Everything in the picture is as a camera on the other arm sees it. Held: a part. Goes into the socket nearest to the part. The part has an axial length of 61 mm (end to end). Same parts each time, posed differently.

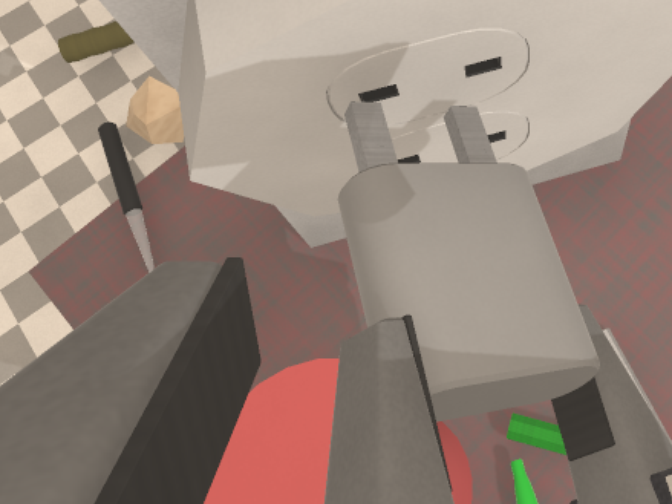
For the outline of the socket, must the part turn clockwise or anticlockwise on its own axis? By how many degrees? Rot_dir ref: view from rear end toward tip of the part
Anticlockwise, 32 degrees
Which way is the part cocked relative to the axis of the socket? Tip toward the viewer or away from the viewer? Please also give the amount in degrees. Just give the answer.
Away, 9 degrees
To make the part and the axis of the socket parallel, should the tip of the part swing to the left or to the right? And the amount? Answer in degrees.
Right, 2 degrees

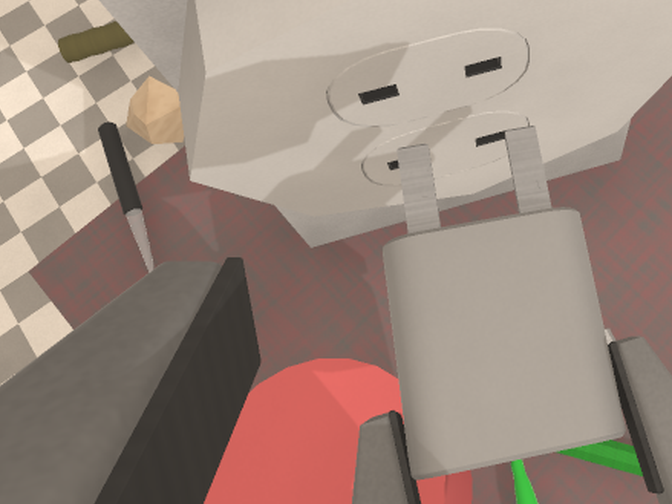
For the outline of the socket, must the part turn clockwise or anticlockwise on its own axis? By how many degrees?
Anticlockwise, 1 degree
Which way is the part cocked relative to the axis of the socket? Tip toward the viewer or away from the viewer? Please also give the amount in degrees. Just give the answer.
Toward, 4 degrees
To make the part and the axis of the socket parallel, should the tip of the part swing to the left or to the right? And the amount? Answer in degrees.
Left, 6 degrees

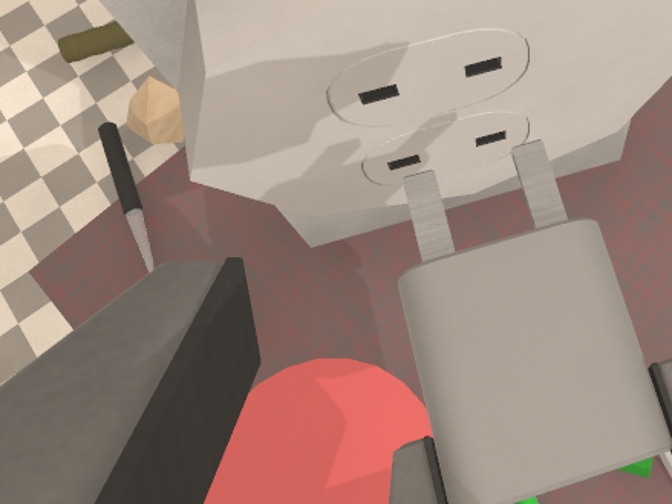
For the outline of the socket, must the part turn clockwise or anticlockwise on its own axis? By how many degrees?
0 degrees
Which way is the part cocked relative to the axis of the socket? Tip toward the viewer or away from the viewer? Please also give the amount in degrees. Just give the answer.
0 degrees
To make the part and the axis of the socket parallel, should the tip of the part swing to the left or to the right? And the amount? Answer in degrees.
0 degrees

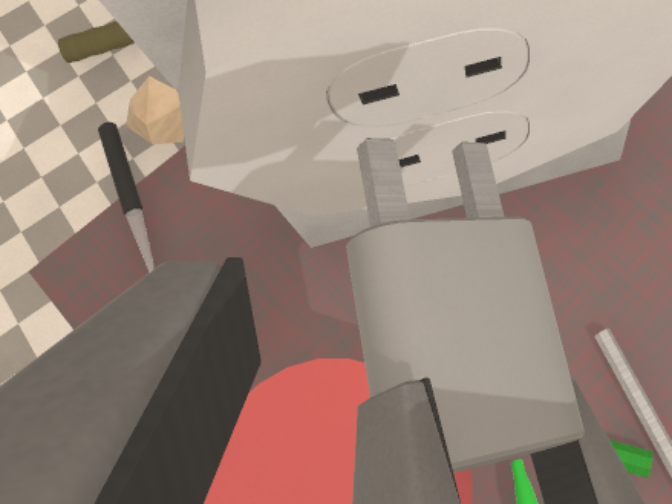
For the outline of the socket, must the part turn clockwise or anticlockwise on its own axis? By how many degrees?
Anticlockwise, 36 degrees
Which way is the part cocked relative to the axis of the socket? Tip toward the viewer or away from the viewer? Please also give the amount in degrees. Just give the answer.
Toward, 1 degree
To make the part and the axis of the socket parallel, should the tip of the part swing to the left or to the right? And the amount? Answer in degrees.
Left, 3 degrees

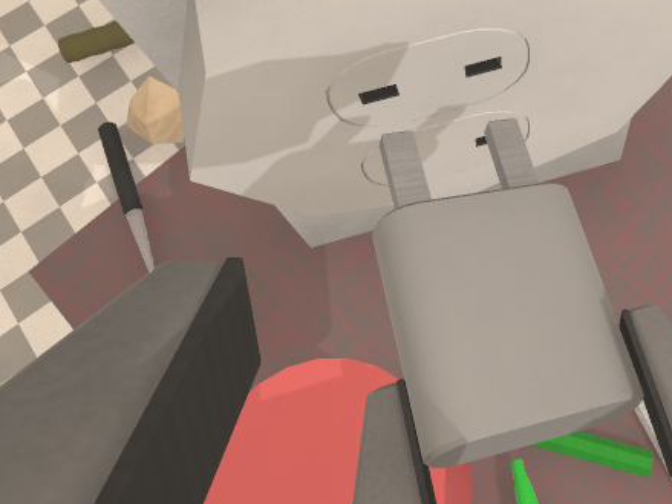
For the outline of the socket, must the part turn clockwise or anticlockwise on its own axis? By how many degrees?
Anticlockwise, 17 degrees
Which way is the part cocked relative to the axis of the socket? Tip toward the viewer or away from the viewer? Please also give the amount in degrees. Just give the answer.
Away, 7 degrees
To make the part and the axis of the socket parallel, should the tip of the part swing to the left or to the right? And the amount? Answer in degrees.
Right, 1 degree
